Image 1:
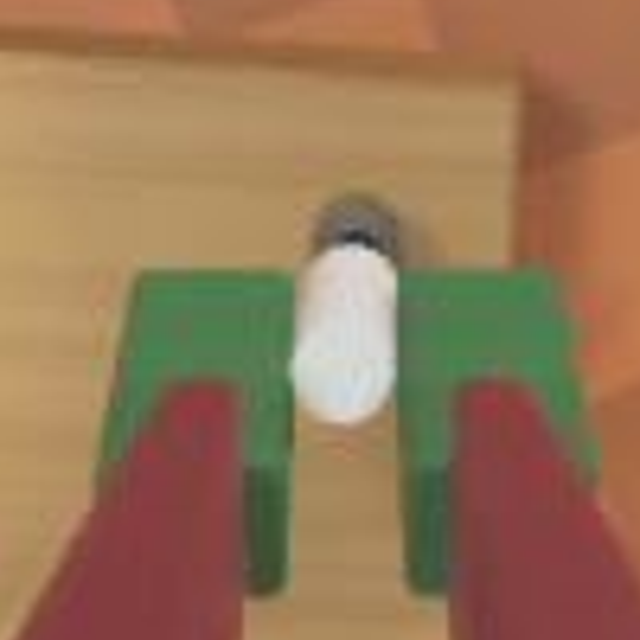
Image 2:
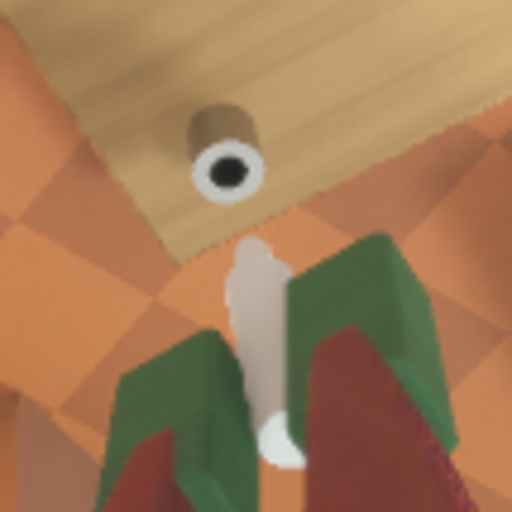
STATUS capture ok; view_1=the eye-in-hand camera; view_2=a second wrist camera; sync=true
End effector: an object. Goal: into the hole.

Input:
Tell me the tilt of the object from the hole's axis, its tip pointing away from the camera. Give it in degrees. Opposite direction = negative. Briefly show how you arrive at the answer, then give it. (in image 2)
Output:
Tip at (249, 245)
20 mm back along its center line: (279, 373)
If it were straight, that would be at (273, 375)
The difference has a component of 1.0 px toward the camera
At about 8.77 px/mm, that's 1.0 / 8.77 = 0.1 mm
Its rear end leans asin(0.1 / 20) = 0° that way
Final answer: 0
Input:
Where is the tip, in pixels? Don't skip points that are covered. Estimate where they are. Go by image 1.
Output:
(353, 272)
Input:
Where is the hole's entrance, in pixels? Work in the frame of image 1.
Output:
(356, 257)
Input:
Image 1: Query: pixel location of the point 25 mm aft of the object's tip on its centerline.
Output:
(343, 357)
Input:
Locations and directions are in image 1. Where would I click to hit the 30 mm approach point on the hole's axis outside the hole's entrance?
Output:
(359, 354)
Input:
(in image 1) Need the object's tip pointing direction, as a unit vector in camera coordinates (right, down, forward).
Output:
[0.03, 0.01, 1.00]
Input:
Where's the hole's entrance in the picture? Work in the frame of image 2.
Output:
(228, 172)
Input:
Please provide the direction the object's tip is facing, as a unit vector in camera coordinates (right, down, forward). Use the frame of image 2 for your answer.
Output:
[-0.15, -0.40, 0.91]
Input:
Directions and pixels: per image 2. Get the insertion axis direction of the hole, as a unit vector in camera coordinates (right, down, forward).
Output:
[-0.12, -0.41, 0.91]
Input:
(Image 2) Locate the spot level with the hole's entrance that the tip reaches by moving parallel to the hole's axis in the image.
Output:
(237, 180)
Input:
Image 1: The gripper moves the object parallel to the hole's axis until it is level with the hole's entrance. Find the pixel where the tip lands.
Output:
(353, 239)
